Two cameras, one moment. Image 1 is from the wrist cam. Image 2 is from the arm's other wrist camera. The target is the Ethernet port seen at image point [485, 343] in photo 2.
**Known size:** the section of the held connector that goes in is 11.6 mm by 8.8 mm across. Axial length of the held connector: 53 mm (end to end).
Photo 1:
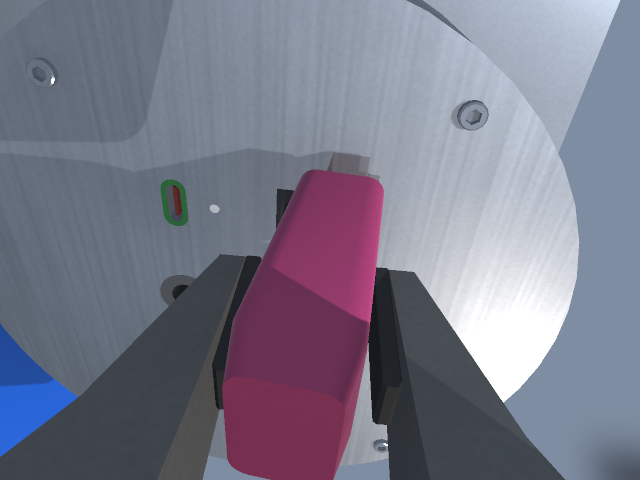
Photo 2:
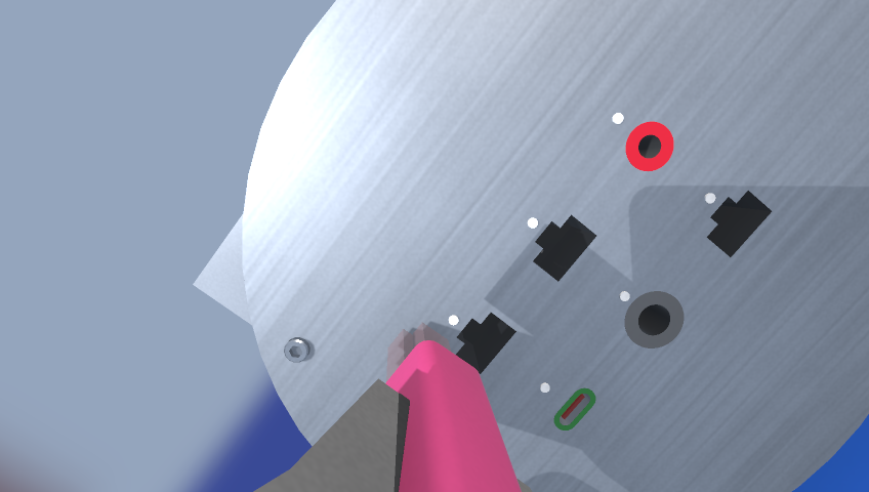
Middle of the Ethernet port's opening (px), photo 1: (292, 216)
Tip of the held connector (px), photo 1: (348, 182)
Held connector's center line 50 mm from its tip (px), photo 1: (287, 413)
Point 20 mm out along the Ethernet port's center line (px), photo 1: (277, 278)
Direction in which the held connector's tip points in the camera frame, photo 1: [0.18, -0.54, 0.82]
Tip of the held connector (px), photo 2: (417, 352)
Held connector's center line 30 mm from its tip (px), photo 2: (427, 461)
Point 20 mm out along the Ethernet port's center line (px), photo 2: (502, 395)
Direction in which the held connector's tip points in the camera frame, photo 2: [-0.09, -0.22, 0.97]
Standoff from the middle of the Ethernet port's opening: 1 mm
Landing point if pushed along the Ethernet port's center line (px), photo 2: (417, 349)
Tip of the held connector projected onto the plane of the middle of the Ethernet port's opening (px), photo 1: (348, 179)

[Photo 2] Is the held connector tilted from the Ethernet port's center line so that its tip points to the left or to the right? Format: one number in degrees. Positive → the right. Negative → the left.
-4

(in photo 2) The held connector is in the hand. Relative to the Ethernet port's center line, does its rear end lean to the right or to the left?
Right

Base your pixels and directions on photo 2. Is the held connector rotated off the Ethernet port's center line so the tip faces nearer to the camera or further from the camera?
Nearer
